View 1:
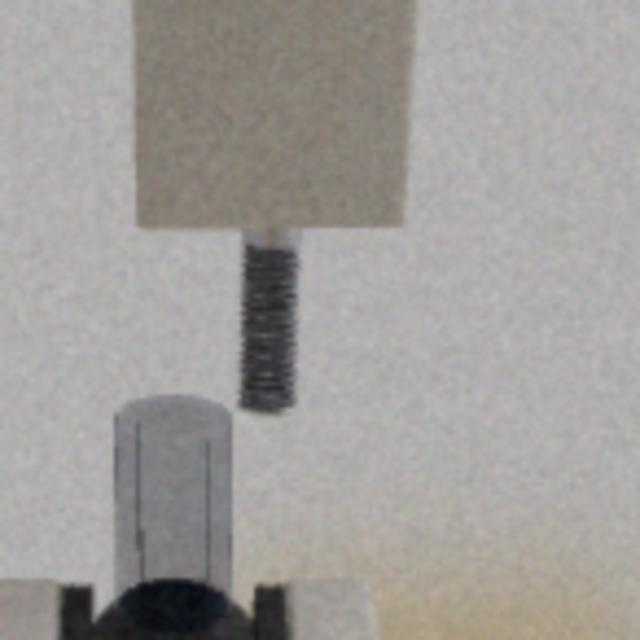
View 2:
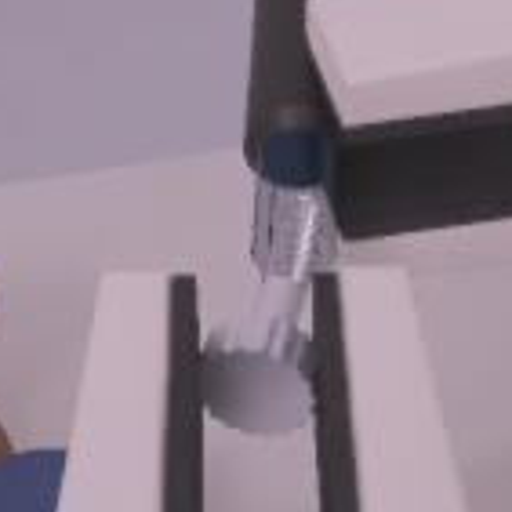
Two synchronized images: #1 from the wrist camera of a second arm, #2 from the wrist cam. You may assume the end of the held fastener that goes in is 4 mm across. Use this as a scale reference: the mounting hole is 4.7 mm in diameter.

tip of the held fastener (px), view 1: (267, 408)
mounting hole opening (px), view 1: (173, 418)
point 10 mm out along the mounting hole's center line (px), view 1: (173, 274)
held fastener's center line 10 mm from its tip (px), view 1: (271, 256)
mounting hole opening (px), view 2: (293, 253)
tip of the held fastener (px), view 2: (305, 211)
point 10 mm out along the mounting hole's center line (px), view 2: (291, 330)
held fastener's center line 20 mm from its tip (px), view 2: (260, 371)
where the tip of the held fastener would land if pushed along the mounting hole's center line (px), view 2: (306, 202)
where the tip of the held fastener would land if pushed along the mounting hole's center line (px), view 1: (266, 425)
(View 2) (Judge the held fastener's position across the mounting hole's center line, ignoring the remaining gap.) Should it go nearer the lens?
No
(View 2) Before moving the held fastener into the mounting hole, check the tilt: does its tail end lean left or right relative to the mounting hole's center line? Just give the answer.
left
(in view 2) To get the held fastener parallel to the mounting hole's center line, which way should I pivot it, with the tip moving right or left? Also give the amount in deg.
left, 9°
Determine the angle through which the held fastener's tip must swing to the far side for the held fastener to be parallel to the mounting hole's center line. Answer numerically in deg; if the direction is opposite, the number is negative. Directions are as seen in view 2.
-1
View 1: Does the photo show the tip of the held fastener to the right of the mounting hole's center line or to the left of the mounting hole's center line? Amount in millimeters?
right, 6 mm
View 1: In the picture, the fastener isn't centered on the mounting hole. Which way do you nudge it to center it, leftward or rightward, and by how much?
Leftward, 6 mm
